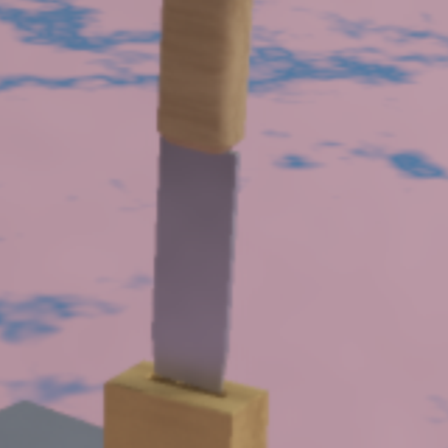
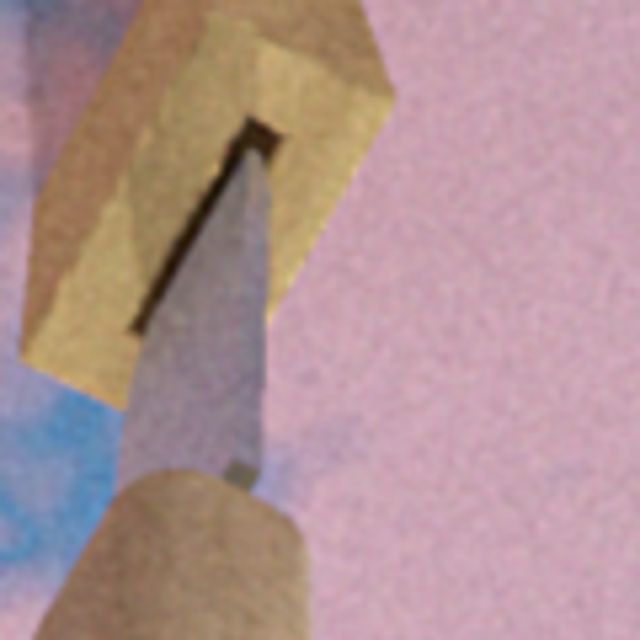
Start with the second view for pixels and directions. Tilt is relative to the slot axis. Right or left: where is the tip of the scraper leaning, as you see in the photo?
right
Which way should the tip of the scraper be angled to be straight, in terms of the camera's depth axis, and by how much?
Away from the camera, 2°
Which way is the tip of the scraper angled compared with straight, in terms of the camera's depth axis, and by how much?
Toward the camera, 2°
